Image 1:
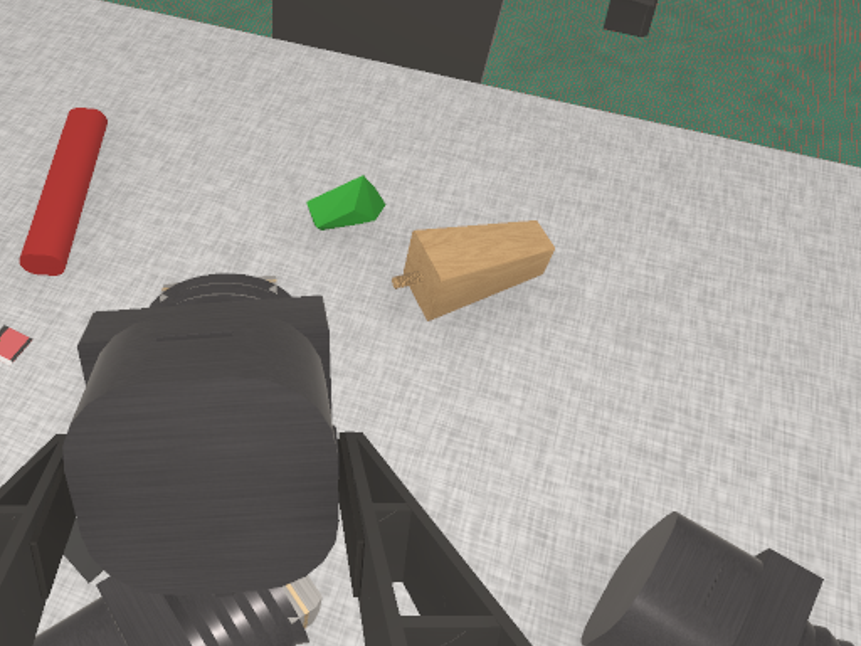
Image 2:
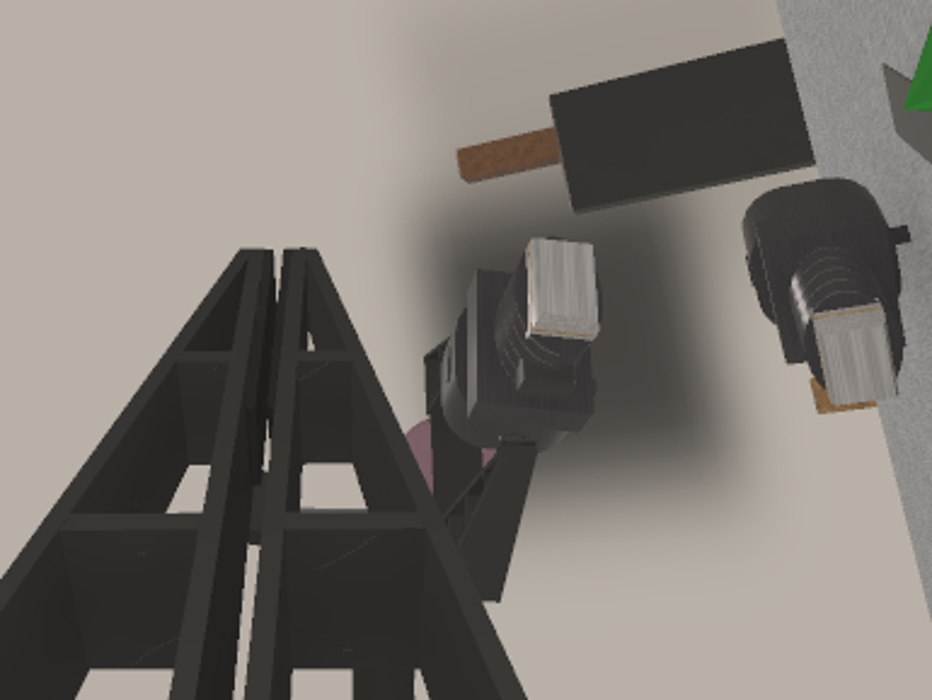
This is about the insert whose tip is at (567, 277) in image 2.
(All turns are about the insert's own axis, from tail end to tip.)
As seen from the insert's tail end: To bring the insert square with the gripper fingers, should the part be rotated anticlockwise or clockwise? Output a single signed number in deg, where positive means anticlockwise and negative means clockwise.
-4
